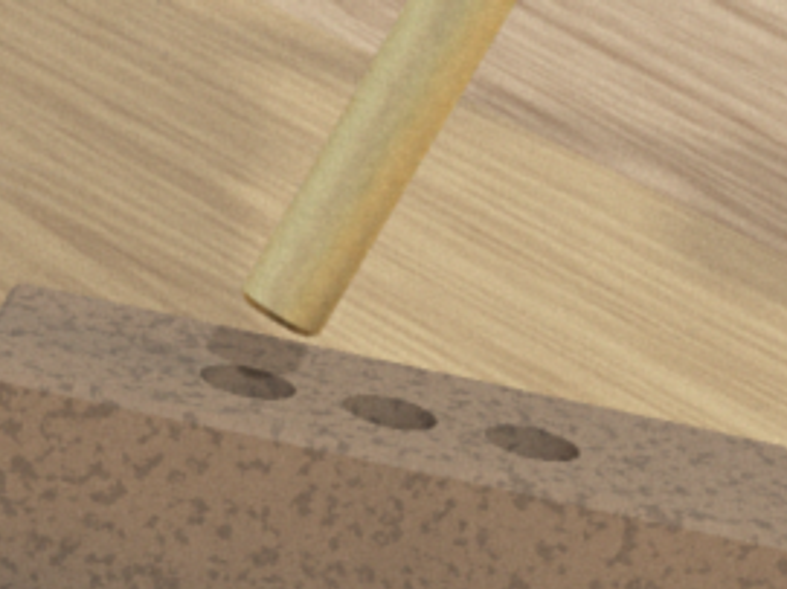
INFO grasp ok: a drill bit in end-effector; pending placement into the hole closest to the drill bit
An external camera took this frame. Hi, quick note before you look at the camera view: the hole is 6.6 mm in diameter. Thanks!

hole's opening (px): (248, 381)
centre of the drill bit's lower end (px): (276, 318)
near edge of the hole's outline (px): (244, 397)
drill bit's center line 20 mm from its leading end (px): (432, 51)
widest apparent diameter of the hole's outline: 97 px
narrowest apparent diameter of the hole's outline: 30 px
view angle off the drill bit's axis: 83°
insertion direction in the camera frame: [-0.18, 0.85, 0.49]
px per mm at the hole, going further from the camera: 4.6
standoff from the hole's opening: 4 mm
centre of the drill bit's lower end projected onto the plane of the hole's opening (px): (263, 379)
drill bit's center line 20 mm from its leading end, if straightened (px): (336, 20)
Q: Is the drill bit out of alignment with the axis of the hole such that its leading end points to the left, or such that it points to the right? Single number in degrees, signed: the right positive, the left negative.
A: -19
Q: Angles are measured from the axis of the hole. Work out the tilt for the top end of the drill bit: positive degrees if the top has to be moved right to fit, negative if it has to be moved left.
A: -19°
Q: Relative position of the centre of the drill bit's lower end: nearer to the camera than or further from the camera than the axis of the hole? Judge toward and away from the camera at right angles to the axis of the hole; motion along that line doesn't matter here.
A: further
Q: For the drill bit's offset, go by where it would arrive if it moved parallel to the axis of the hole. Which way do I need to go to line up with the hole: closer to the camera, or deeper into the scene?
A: Closer to the camera.
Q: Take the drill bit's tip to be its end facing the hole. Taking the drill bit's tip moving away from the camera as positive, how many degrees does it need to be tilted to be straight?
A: 10°
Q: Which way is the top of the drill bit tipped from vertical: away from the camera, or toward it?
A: away
